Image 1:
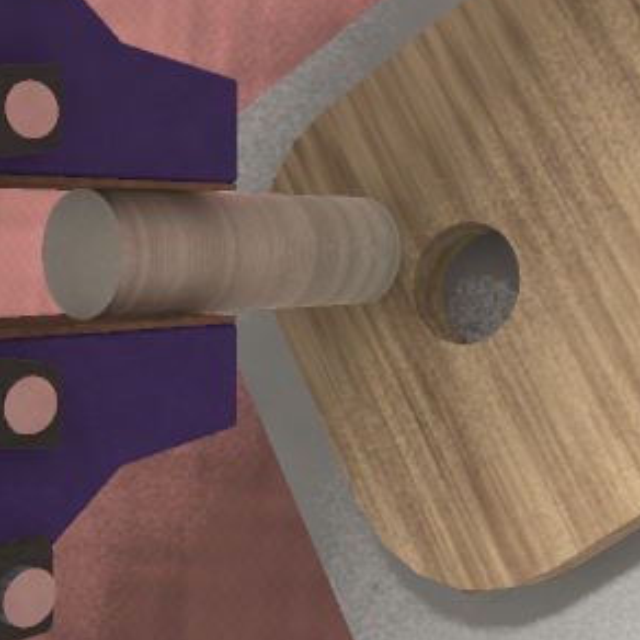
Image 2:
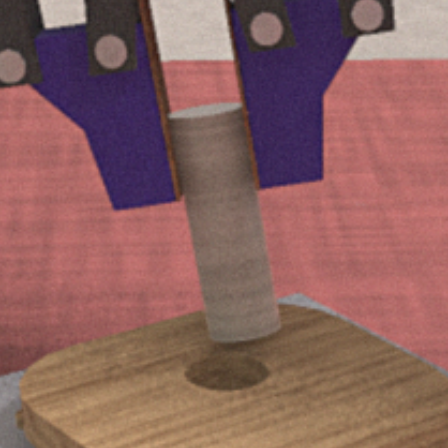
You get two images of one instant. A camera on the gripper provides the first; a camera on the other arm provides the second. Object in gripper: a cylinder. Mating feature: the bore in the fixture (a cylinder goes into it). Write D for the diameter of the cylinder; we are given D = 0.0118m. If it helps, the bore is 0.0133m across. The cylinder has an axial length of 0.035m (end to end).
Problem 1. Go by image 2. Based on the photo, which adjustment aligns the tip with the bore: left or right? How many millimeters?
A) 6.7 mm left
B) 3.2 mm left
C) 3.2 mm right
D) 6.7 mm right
B
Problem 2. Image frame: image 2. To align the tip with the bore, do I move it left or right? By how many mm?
left, 3.2 mm
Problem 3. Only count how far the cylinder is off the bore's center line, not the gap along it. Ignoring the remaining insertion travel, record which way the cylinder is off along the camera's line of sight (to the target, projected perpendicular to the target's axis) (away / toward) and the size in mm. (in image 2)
Away, 12.9 mm
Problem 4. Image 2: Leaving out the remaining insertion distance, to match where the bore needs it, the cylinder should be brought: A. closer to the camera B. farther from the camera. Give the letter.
A
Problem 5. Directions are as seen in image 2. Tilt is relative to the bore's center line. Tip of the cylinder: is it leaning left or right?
Right.
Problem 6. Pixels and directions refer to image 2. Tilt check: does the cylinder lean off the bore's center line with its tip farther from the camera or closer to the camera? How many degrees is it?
closer, 9°
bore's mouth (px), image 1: (465, 282)
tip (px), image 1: (361, 250)
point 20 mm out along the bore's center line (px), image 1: (356, 258)
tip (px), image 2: (245, 330)
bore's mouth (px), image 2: (226, 372)
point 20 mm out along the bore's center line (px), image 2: (222, 250)
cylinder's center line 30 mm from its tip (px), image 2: (211, 143)
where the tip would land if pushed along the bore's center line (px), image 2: (245, 339)
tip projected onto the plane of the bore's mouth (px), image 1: (368, 251)
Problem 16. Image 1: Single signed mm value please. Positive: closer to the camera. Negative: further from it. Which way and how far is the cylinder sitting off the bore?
-13.2
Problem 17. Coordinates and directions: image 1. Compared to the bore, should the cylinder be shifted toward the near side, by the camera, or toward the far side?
Toward the near side, 13.2 mm.
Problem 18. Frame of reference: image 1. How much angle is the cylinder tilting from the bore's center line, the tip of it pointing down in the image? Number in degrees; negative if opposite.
-10
